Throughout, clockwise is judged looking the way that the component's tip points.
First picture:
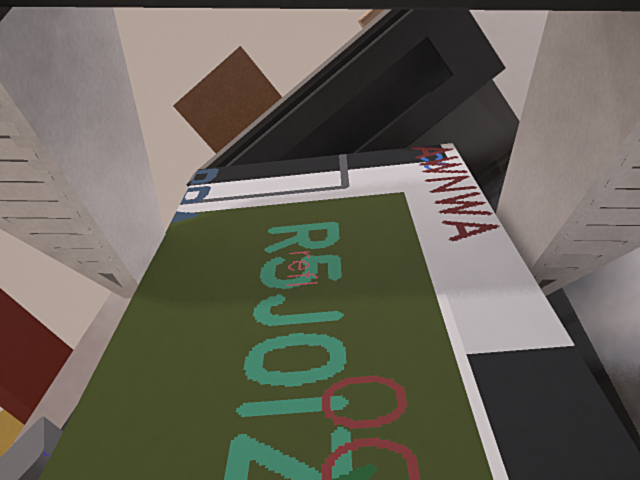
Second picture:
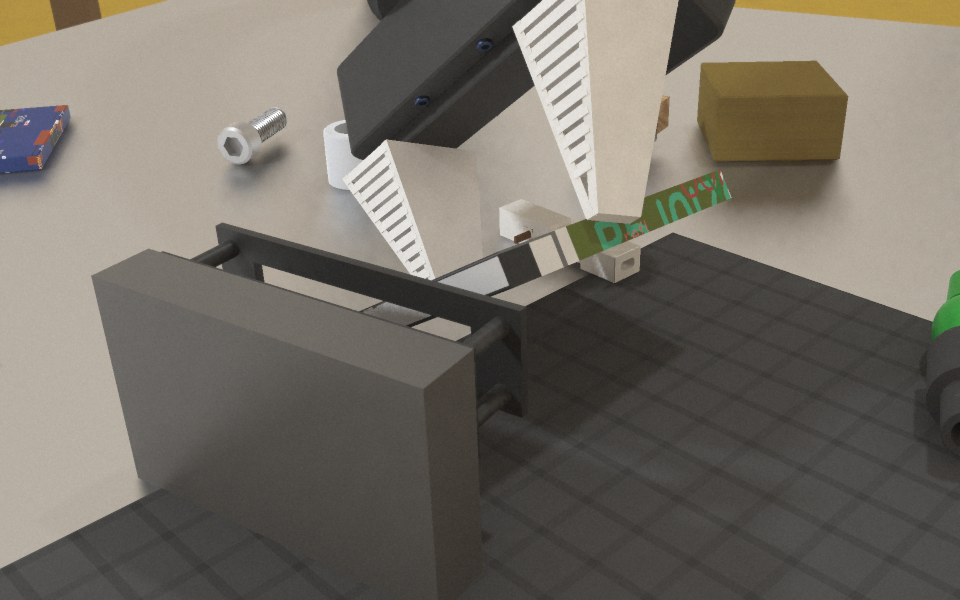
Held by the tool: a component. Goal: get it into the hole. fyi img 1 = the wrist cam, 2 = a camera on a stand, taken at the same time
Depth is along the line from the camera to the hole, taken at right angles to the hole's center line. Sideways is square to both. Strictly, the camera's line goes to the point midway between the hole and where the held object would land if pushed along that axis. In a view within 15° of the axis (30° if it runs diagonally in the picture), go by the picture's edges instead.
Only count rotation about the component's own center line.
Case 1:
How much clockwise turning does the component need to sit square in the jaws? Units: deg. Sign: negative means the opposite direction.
7
